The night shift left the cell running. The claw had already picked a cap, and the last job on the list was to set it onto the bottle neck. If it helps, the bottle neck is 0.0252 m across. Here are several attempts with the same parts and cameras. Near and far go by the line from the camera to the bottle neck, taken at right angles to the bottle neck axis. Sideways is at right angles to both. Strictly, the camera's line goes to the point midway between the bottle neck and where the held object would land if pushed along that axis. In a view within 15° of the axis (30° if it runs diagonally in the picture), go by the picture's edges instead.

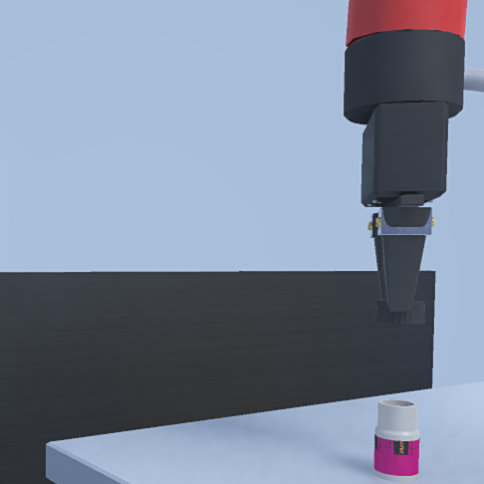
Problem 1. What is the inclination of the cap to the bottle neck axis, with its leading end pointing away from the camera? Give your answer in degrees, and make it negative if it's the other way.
0
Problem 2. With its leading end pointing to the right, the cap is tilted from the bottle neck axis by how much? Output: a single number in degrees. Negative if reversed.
0
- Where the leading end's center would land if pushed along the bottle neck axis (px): (397, 403)

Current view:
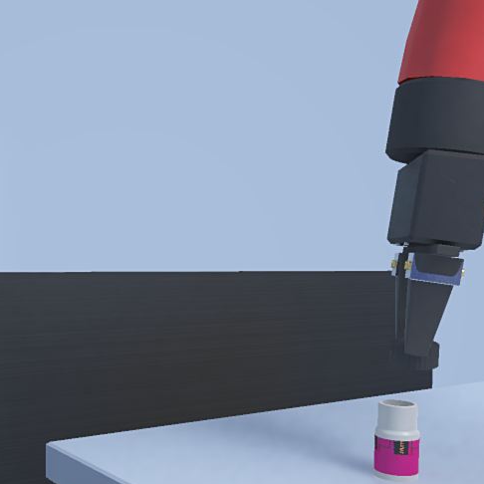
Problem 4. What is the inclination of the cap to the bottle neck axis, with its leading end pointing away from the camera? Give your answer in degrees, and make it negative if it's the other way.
8
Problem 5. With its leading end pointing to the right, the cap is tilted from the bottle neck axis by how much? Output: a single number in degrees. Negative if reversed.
-1
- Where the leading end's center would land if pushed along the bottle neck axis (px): (412, 402)

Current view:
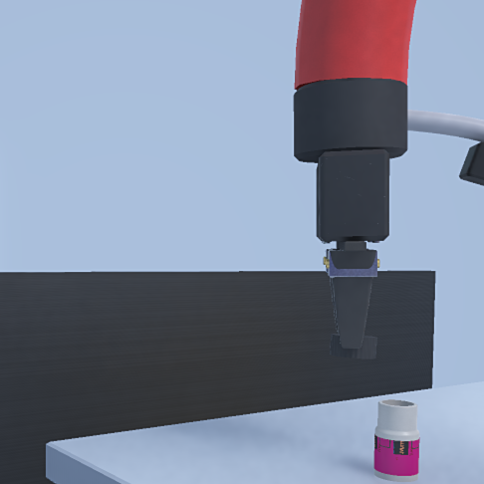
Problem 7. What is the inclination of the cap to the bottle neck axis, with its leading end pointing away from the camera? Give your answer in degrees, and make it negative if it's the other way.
-3
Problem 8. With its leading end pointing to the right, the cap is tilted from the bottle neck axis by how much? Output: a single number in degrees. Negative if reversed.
-2
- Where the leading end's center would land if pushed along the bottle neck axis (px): (351, 397)

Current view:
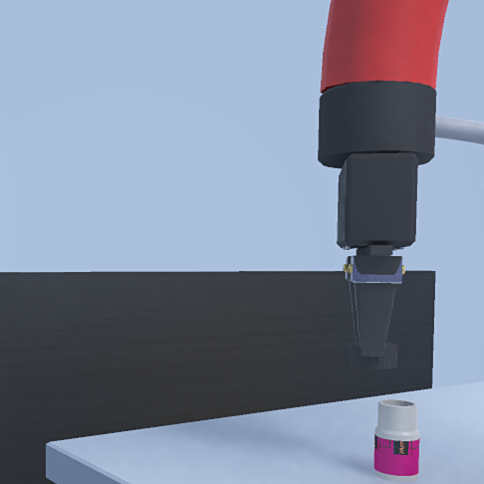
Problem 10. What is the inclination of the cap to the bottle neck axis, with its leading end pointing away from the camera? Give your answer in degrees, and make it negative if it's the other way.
1
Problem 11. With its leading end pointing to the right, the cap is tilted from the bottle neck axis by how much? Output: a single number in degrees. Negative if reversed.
0
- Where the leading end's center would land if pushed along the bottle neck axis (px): (372, 401)

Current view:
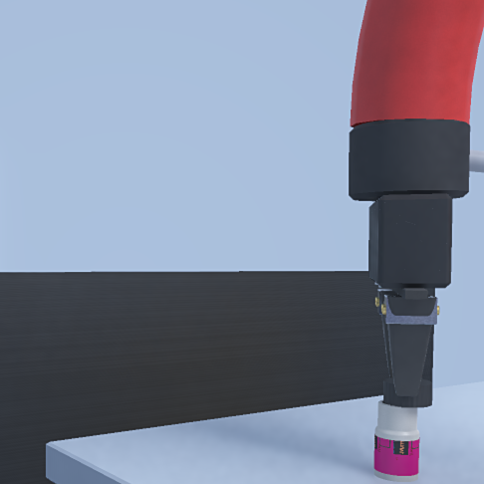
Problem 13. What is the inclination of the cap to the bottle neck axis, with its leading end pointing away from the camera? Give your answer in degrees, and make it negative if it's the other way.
1
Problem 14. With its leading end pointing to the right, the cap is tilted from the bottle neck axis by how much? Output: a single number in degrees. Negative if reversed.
1
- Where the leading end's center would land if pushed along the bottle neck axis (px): (407, 403)

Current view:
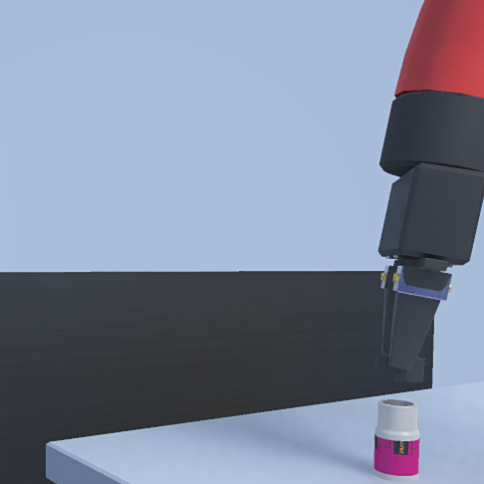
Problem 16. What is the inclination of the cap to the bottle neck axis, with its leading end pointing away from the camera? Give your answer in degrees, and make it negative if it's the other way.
-2
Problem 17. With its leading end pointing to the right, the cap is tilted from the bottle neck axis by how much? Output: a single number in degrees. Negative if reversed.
-3
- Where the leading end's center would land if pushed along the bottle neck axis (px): (397, 402)

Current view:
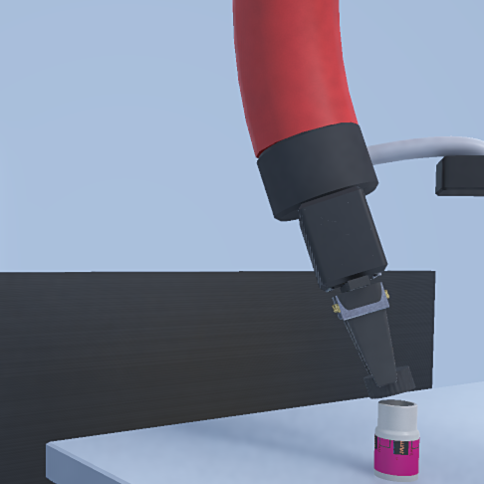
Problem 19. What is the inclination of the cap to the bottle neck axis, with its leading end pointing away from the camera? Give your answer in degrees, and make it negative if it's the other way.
-2
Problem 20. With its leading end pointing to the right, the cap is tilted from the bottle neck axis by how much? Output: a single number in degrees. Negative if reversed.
19
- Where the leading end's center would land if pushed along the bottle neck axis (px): (392, 401)

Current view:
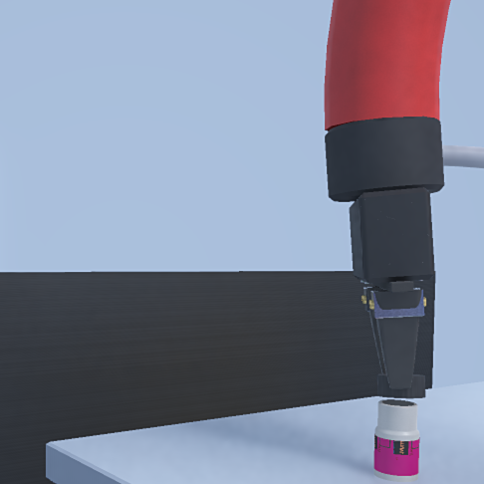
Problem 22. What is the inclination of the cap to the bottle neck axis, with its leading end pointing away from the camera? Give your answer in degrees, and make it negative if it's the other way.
-5
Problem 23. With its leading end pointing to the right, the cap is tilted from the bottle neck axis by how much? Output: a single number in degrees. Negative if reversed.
2
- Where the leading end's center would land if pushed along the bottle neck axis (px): (401, 401)
